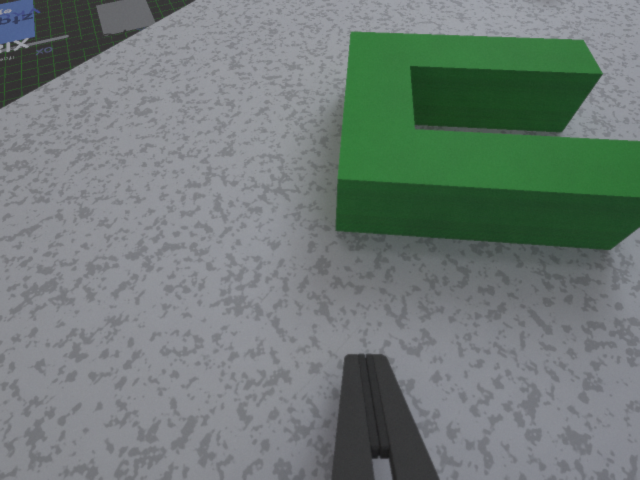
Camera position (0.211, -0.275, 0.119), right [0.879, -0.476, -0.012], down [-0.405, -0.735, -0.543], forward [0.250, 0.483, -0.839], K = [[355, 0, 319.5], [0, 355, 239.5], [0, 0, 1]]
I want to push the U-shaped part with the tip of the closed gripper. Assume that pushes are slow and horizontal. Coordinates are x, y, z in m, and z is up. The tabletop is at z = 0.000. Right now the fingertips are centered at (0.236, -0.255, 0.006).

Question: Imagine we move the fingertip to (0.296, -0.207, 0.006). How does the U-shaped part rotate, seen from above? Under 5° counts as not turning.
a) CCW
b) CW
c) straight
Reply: c
